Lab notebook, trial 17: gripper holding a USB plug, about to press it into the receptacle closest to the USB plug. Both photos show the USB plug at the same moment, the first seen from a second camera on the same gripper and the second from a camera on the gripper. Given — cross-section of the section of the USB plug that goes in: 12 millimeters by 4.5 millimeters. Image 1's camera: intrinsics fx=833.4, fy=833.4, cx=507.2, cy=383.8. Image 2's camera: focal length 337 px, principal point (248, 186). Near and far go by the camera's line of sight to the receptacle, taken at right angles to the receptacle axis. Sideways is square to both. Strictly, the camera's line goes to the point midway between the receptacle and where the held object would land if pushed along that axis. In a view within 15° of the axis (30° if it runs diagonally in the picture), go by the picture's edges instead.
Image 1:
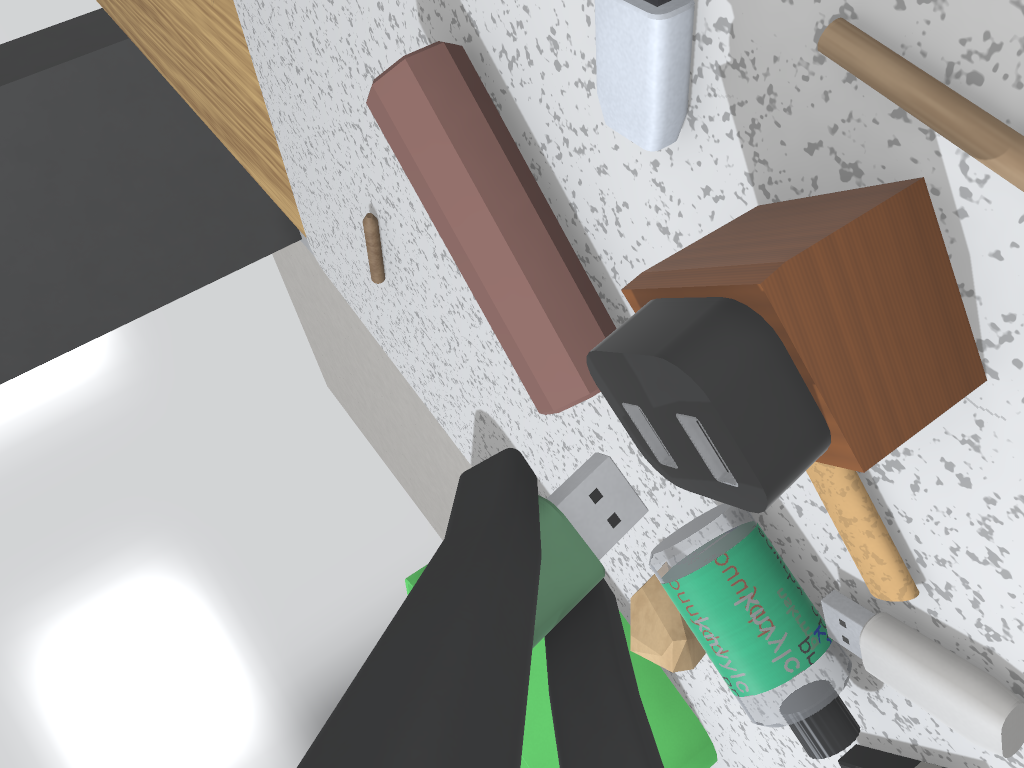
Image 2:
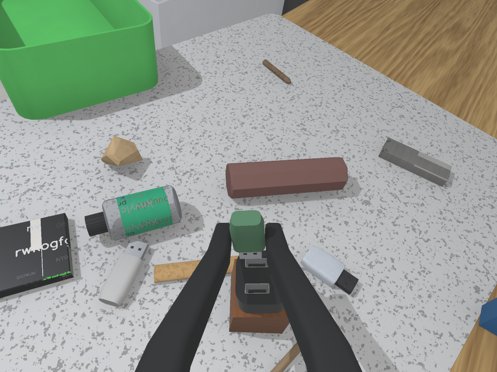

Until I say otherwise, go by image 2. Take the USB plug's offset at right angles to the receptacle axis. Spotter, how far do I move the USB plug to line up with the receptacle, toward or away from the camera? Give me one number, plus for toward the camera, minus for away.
+0.8 mm
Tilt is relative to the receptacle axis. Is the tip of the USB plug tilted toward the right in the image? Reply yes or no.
yes
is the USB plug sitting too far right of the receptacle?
no
